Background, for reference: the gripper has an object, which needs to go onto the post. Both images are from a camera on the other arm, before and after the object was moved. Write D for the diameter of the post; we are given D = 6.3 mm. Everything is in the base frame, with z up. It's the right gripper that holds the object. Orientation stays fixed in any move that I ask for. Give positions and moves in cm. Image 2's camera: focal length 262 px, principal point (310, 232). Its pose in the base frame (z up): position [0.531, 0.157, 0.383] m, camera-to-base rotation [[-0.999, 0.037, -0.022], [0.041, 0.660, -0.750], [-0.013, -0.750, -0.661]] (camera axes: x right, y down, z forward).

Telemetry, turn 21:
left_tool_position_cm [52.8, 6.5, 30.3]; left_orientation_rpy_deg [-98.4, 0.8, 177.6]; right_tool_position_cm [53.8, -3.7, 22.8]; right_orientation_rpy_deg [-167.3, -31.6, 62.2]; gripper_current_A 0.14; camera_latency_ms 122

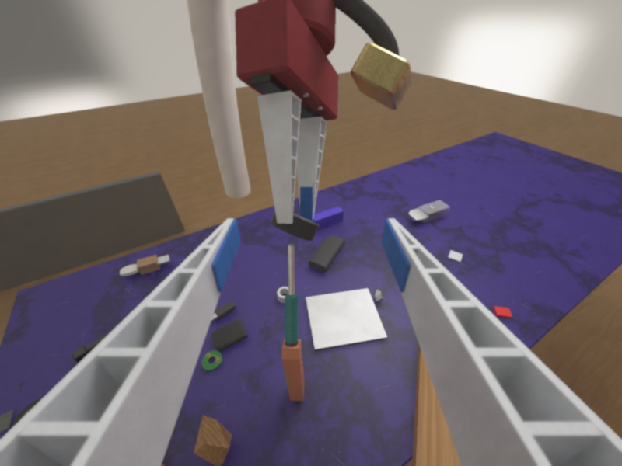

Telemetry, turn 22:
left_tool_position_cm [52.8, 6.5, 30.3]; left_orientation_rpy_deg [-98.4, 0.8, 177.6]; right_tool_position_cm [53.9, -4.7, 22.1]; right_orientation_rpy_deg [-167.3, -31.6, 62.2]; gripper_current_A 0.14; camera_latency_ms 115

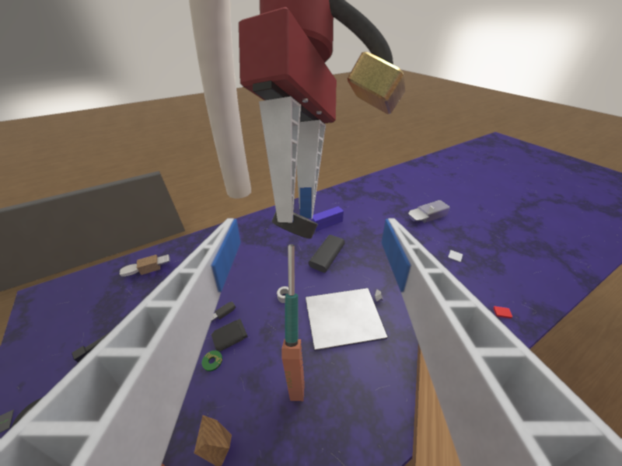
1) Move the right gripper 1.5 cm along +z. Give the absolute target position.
[53.9, -4.7, 23.6]
